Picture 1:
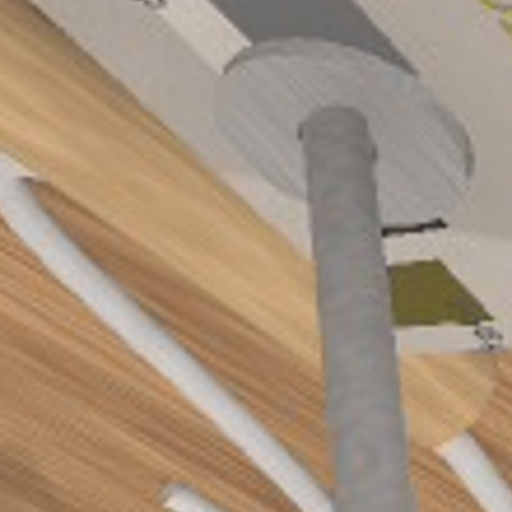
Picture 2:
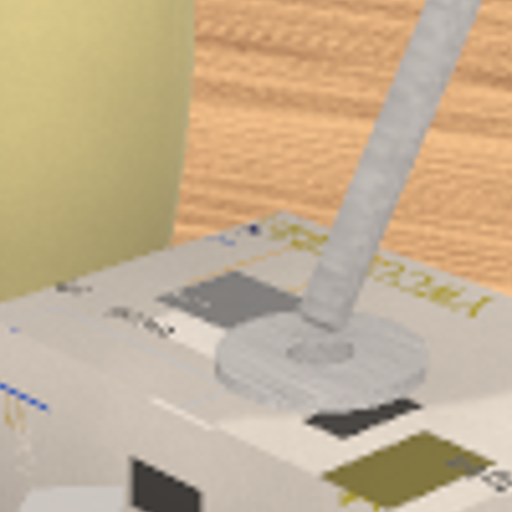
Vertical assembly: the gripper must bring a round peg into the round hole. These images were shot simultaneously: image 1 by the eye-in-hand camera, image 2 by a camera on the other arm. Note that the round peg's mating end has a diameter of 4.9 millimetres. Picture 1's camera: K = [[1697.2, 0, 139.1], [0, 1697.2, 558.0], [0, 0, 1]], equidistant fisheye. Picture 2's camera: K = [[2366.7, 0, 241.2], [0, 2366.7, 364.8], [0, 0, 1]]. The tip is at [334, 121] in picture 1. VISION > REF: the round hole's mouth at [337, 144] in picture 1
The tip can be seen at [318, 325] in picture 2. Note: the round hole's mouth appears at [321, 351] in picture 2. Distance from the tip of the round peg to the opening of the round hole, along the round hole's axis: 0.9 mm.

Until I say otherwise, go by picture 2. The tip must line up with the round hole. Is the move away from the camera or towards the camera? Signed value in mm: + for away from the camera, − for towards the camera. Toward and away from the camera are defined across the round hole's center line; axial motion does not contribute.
-4
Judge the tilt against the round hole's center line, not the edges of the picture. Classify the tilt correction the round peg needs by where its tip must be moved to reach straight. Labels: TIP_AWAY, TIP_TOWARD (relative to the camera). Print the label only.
TIP_AWAY
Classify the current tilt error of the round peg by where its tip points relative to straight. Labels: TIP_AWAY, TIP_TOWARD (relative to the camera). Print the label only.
TIP_TOWARD
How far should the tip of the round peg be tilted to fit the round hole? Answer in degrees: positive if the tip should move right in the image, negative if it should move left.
+22°
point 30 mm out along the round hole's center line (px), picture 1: [189, 486]
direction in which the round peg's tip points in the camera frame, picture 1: [0.00, -0.85, 0.53]
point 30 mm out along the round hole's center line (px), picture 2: [321, 47]
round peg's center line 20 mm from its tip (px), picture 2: [398, 134]
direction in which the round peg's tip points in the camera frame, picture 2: [-0.38, 0.91, 0.18]
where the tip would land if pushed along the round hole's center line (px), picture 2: [318, 333]
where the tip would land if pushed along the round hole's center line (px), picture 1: [338, 112]
